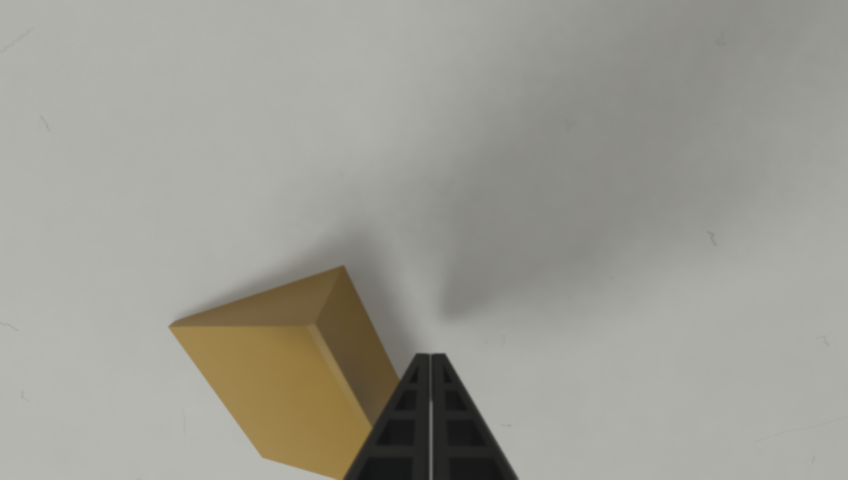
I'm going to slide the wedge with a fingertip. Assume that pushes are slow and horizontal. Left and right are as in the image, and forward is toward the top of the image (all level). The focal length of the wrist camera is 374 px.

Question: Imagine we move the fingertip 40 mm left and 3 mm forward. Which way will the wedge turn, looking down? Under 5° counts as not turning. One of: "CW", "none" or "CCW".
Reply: CCW

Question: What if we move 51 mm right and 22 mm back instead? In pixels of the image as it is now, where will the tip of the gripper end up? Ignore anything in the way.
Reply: (612, 435)

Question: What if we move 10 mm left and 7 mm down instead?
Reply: (395, 350)

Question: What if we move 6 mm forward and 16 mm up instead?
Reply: (431, 398)
